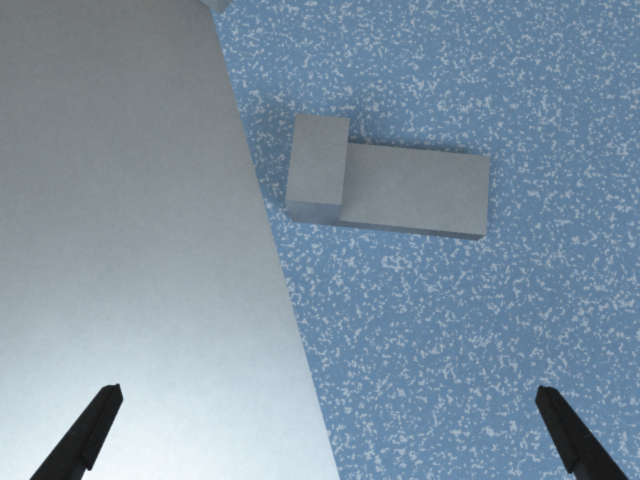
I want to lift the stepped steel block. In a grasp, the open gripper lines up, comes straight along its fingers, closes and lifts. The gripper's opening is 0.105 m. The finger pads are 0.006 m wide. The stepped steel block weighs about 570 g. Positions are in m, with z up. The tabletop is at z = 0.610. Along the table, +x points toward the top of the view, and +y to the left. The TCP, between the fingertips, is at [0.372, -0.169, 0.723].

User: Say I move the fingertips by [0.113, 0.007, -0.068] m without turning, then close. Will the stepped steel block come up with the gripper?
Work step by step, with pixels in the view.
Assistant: Open fingertips: [188, 99] and [436, 97]
Their height above the table: 0.046 m
Way in: clear.
Between the pads: nothing. They close 0.003 m to the side of it.
Answer: No.

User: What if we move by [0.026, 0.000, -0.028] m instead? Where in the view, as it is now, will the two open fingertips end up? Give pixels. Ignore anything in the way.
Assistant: [162, 296] and [494, 296]

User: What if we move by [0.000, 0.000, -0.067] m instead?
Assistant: [190, 373] and [466, 374]
